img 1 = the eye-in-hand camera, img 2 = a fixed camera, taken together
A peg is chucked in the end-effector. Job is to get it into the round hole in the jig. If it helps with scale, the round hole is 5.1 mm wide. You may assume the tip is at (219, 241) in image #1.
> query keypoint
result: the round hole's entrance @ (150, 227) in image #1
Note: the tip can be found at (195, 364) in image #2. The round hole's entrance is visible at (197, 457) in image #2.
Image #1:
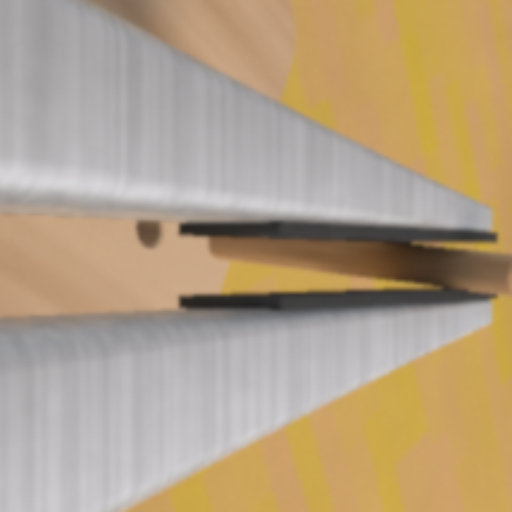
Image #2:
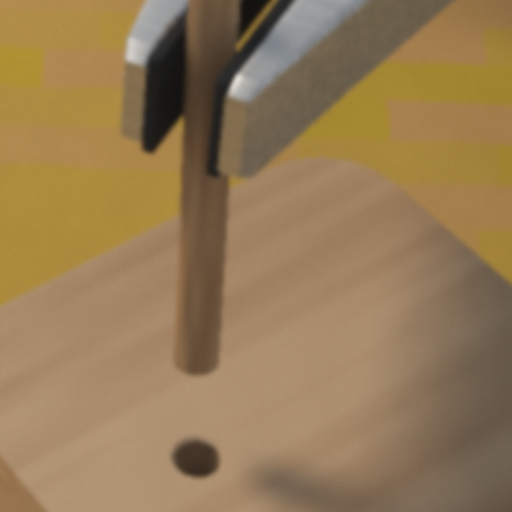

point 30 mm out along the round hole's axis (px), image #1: (347, 226)
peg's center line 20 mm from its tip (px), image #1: (337, 254)
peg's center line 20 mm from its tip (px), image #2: (203, 206)
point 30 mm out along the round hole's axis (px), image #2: (212, 269)
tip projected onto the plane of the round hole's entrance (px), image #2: (190, 437)
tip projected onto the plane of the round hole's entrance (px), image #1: (140, 241)
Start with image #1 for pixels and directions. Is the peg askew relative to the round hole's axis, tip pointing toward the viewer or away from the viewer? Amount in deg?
away, 10.3 degrees
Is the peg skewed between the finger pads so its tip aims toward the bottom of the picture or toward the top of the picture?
up
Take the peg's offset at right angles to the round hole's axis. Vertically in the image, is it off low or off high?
Low
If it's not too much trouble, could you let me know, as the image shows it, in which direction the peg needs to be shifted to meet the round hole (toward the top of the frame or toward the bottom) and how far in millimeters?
Toward the top of the frame, 1.8 mm
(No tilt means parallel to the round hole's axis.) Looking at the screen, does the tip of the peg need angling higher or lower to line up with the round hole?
Lower
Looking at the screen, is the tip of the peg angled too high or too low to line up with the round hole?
Too high
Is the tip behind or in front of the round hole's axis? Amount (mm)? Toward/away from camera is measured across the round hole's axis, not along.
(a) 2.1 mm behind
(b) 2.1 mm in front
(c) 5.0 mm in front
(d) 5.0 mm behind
b
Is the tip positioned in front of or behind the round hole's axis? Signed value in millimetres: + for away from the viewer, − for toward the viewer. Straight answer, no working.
-2.1
